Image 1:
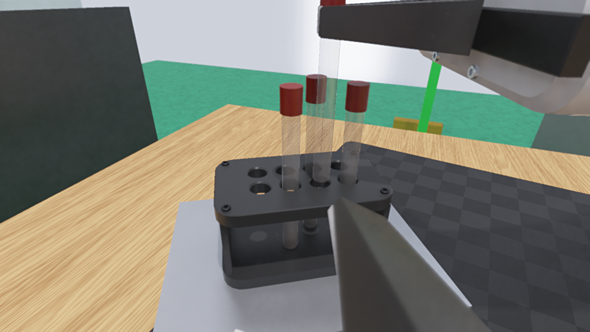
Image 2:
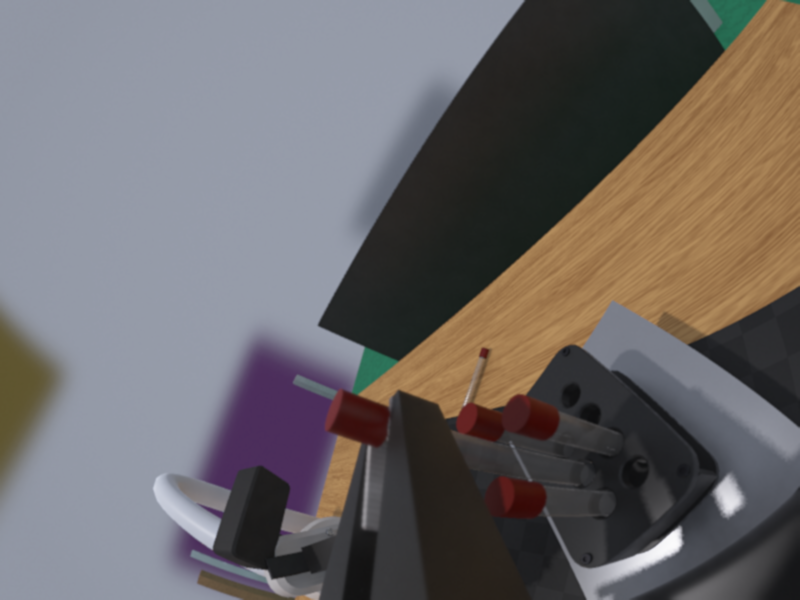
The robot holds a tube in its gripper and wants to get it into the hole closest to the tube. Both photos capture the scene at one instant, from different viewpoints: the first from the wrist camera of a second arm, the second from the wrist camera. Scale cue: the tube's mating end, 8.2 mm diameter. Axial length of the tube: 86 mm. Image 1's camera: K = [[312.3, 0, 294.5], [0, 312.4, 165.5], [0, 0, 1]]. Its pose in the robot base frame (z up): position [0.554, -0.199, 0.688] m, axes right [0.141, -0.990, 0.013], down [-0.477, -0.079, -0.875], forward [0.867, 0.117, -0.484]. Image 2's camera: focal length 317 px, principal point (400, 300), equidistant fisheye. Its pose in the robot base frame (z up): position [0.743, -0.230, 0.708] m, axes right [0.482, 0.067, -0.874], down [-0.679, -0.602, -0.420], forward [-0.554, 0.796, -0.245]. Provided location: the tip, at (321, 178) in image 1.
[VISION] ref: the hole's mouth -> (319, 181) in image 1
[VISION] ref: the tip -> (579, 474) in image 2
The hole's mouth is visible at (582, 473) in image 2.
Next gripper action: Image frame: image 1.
It's lined up and straight, so push it straight in.
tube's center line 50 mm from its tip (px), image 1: (327, 74)
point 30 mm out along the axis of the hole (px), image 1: (323, 124)
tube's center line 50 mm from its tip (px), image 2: (469, 452)
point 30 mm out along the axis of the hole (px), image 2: (526, 463)
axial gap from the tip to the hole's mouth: 0.18 cm
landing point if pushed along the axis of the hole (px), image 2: (582, 474)
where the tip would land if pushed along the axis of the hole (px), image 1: (320, 181)
